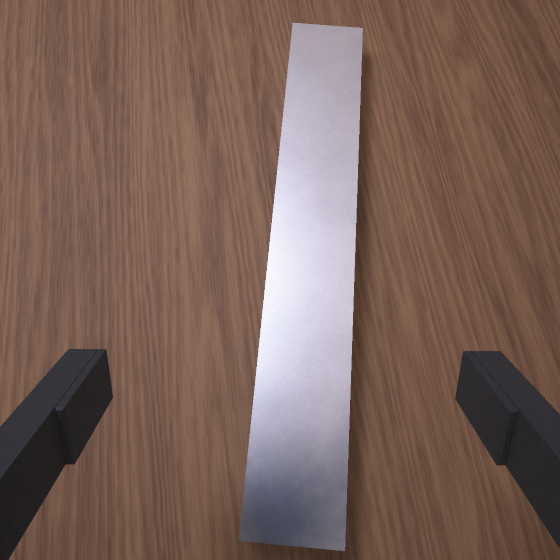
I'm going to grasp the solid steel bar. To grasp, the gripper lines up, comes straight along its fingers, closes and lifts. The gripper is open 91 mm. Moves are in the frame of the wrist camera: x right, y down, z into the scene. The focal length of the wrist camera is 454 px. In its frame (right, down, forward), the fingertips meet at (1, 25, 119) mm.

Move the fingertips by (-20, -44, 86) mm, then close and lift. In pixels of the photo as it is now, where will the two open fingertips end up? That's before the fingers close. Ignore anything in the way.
(137, 236) and (338, 237)

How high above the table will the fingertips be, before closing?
13 mm

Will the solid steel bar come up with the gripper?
No.
